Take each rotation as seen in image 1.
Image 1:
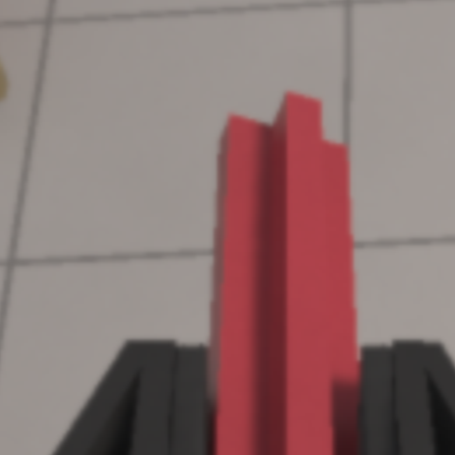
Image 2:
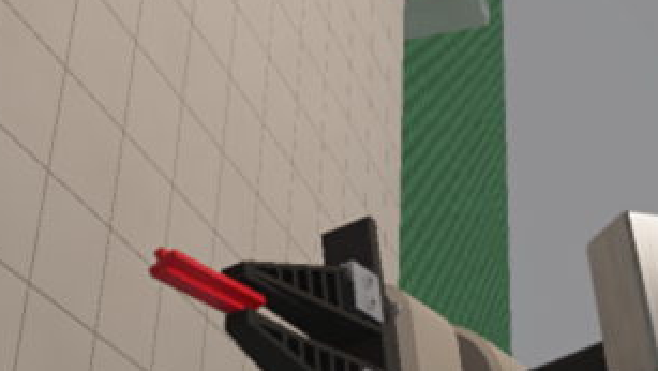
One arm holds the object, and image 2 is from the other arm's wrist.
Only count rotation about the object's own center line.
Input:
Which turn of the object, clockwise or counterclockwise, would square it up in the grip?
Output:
Counterclockwise
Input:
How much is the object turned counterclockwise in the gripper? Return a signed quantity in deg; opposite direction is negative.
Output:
-19
